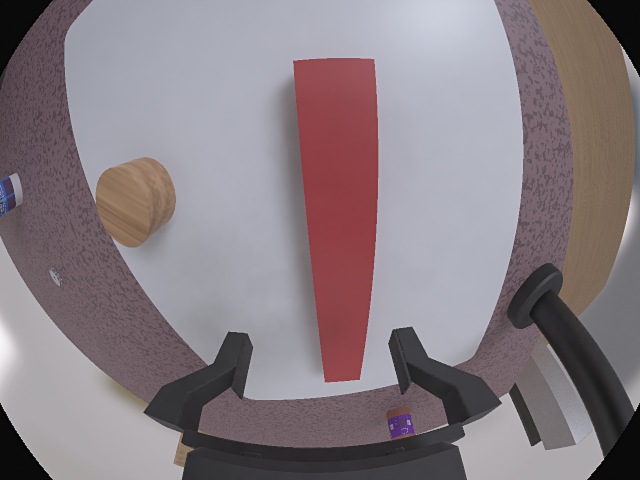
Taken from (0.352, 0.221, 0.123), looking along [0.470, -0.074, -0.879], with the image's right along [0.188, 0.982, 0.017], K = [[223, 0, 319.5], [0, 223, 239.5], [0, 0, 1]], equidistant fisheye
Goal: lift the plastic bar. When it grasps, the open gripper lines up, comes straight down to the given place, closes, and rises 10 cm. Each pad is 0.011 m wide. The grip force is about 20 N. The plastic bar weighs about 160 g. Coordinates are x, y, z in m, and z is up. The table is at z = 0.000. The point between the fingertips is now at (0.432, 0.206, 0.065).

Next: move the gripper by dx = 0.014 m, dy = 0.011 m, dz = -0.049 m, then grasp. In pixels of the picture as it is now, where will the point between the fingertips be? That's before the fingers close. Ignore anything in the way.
(340, 288)

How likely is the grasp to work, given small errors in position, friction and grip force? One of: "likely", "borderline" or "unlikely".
likely

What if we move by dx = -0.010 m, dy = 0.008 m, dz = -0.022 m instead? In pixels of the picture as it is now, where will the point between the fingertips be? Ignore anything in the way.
(332, 289)

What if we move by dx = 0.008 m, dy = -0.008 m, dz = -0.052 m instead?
(308, 282)

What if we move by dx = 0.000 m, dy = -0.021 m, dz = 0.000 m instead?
(274, 345)

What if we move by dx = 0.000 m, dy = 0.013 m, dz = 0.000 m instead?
(349, 337)

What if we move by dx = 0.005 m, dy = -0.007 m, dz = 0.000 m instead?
(307, 349)

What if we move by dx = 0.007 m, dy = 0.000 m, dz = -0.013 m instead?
(322, 328)

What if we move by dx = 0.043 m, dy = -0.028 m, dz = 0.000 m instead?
(288, 385)
